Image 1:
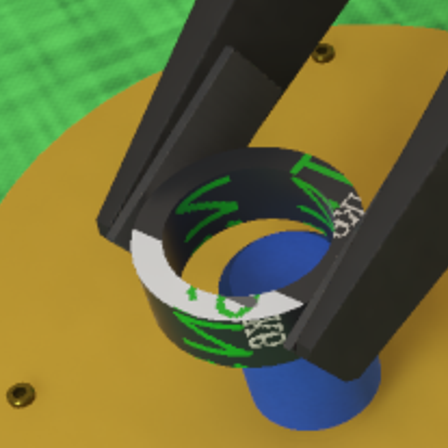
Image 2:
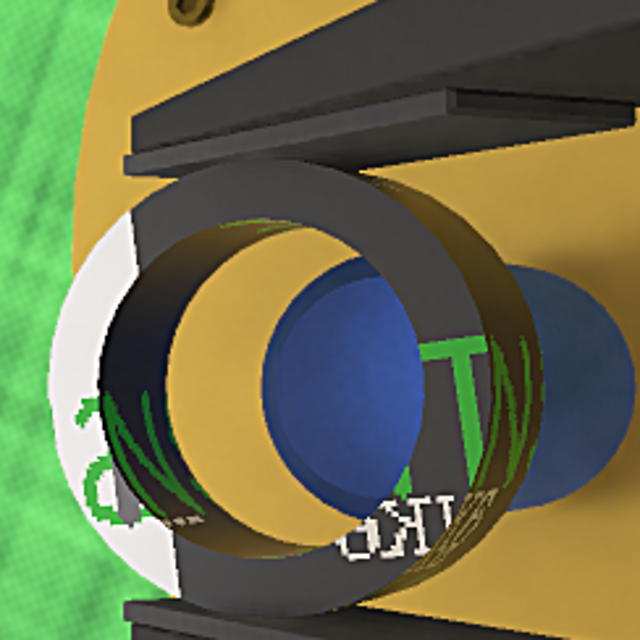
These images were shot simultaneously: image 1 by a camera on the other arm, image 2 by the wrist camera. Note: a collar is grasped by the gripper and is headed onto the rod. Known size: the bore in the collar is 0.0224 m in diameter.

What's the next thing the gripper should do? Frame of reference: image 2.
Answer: Move the collar 3.9 mm nearer to the camera. Then guide it straight on.
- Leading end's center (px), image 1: x=263, y=280
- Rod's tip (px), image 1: x=286, y=273
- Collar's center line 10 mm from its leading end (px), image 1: x=249, y=231
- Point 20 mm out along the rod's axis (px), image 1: x=257, y=171
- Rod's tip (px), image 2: x=382, y=387
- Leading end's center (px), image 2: x=314, y=387
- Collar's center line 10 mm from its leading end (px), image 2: x=251, y=389
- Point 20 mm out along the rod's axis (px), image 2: x=256, y=387
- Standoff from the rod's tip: 2.2 mm
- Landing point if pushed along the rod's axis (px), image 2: x=327, y=387
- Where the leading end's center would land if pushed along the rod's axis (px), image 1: x=266, y=291
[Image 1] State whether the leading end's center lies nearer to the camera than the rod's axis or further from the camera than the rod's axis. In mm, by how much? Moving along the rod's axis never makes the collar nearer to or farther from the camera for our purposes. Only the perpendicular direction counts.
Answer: Nearer, 2.2 mm
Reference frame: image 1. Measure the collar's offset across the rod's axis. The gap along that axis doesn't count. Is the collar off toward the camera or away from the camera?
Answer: toward the camera
